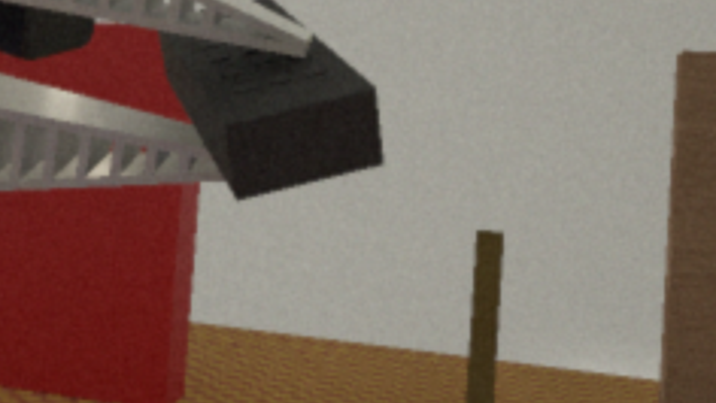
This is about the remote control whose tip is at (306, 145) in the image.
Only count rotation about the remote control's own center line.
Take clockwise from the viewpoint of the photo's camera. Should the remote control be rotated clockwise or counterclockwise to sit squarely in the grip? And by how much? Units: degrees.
clockwise, 18.7°
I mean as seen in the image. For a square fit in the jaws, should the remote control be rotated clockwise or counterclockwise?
clockwise
